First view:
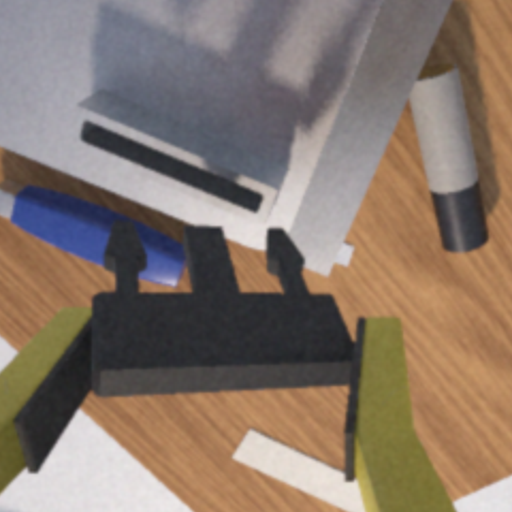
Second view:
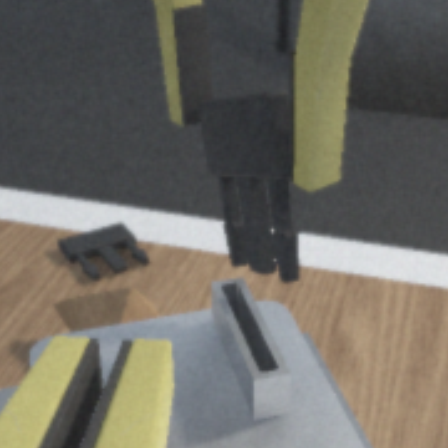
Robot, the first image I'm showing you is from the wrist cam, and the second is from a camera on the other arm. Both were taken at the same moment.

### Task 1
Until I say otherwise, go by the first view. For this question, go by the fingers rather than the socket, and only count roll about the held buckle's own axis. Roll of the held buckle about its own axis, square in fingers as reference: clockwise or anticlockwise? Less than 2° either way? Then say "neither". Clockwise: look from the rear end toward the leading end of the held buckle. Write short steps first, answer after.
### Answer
Across its leading end, its midline runs from (112, 229) to (283, 236)
Square in the fingers, that would run from (114, 245) to (284, 221)
So it's rolled about 13° clockwise
Answer: clockwise

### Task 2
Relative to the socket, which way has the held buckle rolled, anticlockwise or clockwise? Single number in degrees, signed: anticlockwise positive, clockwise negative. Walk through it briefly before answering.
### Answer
Across its leading end, its midline runs from (112, 229) to (283, 236)
Matched to the socket, that would run from (114, 215) to (280, 248)
So it's rolled about 11° anticlockwise
Answer: 11

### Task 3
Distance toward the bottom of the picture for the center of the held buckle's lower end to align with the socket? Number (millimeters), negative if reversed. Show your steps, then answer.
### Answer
Leading end at (202, 233), socket at (173, 168)
Gap along the axis ≈ 7.6 mm
Pushed straight in, it lands at (212, 217)
Its miss has a component of 50.0 px toward the bottom of the picture
Scale that way ≈ 4.67 px/mm
Offset = 50.0 / 4.67 = 10.7 mm
Answer: -10.7

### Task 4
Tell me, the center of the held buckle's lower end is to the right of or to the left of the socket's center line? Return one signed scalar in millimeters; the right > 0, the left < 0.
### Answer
6.5

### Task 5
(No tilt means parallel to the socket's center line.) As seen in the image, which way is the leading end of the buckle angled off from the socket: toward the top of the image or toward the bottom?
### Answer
top

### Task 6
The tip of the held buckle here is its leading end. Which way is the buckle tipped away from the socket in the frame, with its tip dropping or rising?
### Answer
rising

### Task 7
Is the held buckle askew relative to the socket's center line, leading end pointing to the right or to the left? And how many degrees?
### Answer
left, 21°

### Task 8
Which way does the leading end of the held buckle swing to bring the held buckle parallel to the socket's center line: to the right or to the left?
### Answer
right
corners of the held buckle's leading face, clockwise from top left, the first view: (112, 219), (285, 227), (282, 244), (112, 238)
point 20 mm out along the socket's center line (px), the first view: (137, 206)
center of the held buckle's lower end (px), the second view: (263, 272)
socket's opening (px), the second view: (247, 324)
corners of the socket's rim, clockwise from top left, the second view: (220, 285), (237, 282), (279, 369), (260, 373)
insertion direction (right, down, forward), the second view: [-0.03, 0.80, 0.60]
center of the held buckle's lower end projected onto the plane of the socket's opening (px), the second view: (263, 296)
